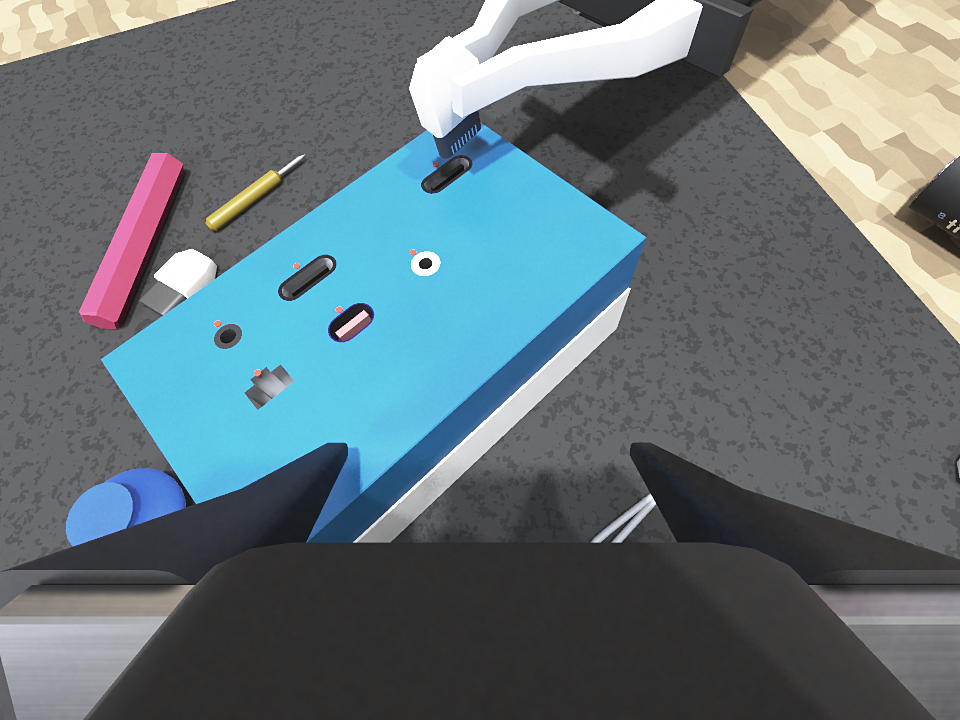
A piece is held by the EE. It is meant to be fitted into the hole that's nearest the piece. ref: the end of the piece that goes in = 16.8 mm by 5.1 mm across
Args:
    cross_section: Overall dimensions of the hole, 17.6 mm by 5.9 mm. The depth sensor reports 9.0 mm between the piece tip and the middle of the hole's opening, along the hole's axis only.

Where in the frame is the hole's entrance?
(446, 174)

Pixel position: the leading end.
(460, 140)

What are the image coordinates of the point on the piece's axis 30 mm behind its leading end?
(439, 59)

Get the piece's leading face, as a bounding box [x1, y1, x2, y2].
[438, 121, 481, 158]

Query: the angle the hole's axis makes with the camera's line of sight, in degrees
46°

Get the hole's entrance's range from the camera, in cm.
17.9 cm

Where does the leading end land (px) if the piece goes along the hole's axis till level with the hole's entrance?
(462, 162)

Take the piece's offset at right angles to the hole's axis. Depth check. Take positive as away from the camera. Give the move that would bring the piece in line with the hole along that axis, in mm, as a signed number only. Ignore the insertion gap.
-4.2

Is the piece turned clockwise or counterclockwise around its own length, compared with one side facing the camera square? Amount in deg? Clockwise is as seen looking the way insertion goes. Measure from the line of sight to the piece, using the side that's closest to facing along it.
Counterclockwise, 32°

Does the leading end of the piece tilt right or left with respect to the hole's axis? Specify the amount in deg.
Right, 5°

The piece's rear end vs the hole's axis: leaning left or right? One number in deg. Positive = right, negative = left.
-5

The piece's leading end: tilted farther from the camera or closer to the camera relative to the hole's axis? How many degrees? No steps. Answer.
Farther, 7°

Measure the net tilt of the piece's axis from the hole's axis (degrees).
9°
